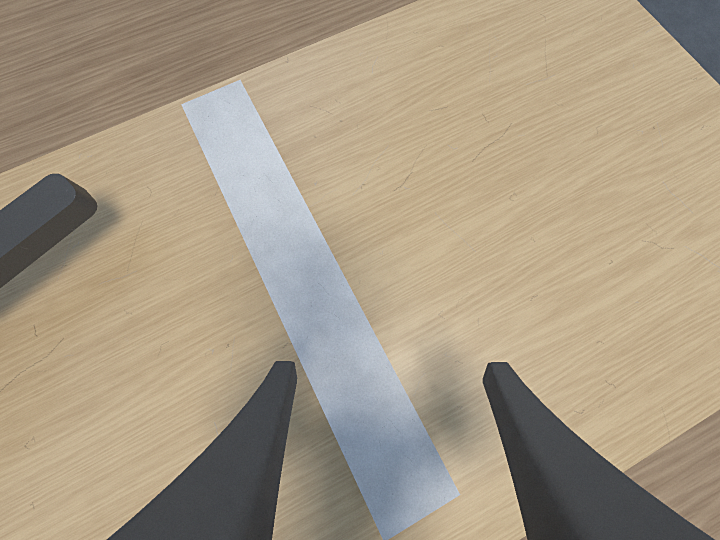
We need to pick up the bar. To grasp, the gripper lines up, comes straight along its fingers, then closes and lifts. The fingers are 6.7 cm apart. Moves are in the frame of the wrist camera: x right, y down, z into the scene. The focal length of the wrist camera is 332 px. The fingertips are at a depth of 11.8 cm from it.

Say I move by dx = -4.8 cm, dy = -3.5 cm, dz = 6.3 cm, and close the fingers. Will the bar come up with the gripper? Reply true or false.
false

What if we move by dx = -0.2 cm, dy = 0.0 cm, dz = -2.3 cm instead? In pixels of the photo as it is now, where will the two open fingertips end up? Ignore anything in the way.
[274, 394] and [509, 396]

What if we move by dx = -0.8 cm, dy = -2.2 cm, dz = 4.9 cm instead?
[298, 297] and [431, 297]

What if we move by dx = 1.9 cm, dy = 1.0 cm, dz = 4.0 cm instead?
[352, 364] and [493, 365]

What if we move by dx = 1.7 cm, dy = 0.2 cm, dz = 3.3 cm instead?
[346, 353] and [494, 354]
